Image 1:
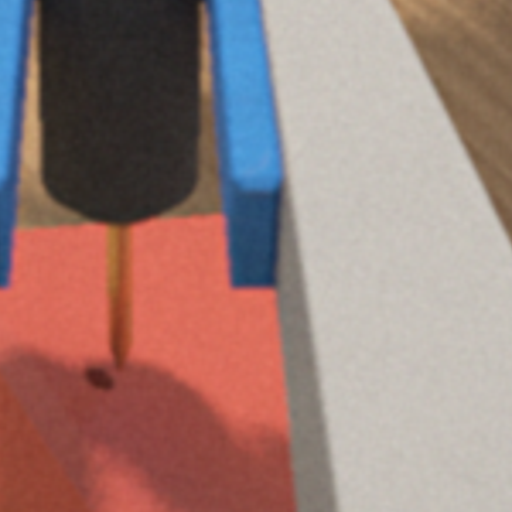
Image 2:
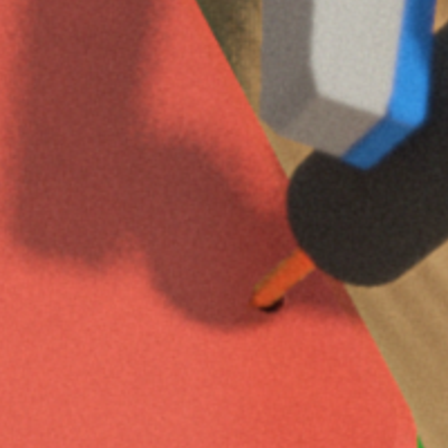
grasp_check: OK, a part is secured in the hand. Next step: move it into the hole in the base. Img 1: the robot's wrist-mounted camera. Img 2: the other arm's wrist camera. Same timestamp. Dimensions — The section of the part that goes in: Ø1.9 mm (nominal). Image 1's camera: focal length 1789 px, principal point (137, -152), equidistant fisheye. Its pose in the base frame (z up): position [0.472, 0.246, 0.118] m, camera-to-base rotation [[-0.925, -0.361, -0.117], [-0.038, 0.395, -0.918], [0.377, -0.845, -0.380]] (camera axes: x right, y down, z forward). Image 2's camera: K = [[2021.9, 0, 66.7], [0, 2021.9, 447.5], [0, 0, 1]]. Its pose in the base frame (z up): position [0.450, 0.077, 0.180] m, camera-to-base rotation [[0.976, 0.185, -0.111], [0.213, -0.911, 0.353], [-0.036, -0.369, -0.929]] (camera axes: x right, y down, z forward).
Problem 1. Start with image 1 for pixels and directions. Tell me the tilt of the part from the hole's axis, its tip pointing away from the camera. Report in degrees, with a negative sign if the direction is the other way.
7
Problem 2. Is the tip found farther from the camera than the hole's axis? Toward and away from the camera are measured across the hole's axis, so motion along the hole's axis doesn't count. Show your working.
Image 1: tip at (120, 371), hole at (99, 377)
Image 2: tip at (248, 307), hole at (269, 298)
Let g be the gap along the axis, d the offset away from image 1's camera, and s the offset to the right in image 1
s ≈ 1.1 mm
In image 1 it looks 1.1 mm out along the axis: 0.79 g + 0.62 d = 1.1
In image 2 it looks -0.9 mm out along the axis: 0.44 g - 0.85 d + 0.28 s = -0.9
Solving: g = 0.2 mm, d = 1.5 mm
Answer: yes
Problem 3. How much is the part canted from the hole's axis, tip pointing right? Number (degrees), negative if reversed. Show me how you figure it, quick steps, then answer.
Tip at (120, 371)
30 mm back along its center line: (119, 15)
If it were straight, that would be at (294, 42)
The difference has a component of 166.2 px left
At about 15.65 px/mm, that's 166.2 / 15.65 = 10.6 mm
Its rear end leans asin(10.6 / 30) = 21° that way, so its tip points right
Answer: 21
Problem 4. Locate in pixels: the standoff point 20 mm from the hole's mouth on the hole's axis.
(210, 166)
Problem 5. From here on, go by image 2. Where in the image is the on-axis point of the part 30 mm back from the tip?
(442, 140)
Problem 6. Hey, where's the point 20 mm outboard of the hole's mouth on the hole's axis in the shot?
(286, 170)
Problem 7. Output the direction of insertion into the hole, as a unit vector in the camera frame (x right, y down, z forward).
[0.04, 0.37, 0.93]
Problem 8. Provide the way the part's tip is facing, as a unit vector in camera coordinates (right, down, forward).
[-0.34, 0.30, 0.89]
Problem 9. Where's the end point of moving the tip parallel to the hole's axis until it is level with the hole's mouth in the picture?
(248, 308)
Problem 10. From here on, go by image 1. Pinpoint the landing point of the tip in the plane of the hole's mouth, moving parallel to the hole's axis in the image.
(119, 373)
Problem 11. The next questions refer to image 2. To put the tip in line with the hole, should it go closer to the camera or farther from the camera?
farther
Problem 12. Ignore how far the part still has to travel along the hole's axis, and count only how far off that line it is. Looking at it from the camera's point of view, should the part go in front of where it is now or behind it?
behind
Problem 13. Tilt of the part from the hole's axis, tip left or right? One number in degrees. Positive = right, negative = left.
-22
